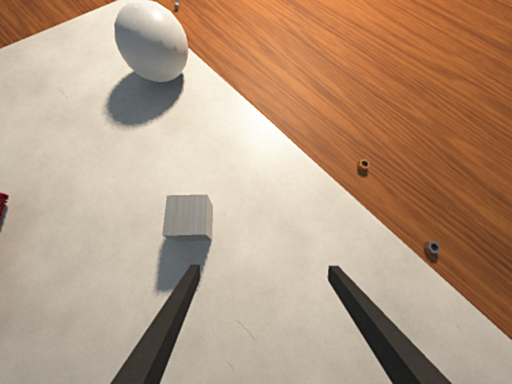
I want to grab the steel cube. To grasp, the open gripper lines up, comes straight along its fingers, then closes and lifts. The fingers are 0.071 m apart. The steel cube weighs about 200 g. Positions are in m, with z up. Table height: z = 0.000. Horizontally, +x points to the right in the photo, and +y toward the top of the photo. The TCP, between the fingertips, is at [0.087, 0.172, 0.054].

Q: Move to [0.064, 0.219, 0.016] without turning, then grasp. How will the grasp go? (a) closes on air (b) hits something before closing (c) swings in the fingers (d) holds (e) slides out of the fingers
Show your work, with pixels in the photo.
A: Open fingertips: [186, 208] and [275, 210]
Their height above the table: 0.016 m
Way in: a finger hits the steel cube at [173, 219].
Answer: b
